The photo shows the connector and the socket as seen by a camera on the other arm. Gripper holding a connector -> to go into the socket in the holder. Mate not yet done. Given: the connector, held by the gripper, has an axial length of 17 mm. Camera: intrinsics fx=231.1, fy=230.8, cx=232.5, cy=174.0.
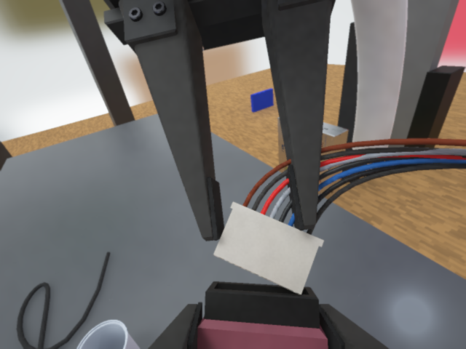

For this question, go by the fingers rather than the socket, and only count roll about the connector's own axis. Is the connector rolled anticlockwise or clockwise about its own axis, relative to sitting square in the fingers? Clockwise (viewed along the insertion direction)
anticlockwise

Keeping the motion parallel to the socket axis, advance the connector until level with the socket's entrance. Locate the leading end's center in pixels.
(255, 290)

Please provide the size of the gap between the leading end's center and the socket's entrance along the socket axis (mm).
5 mm

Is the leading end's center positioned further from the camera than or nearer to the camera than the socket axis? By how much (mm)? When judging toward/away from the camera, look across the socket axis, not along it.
nearer, 2 mm

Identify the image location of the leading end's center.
(255, 272)

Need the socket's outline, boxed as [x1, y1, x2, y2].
[213, 282, 309, 294]

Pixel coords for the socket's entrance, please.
(260, 288)

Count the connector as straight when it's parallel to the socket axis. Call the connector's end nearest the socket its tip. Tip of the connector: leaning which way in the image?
Left

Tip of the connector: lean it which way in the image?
Right

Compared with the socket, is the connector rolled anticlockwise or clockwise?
anticlockwise

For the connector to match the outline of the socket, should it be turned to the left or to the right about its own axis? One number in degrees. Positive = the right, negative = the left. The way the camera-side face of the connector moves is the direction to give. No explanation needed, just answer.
-4.8

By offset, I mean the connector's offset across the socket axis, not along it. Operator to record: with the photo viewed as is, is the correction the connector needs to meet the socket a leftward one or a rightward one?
Rightward

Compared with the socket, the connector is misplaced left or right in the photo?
Left
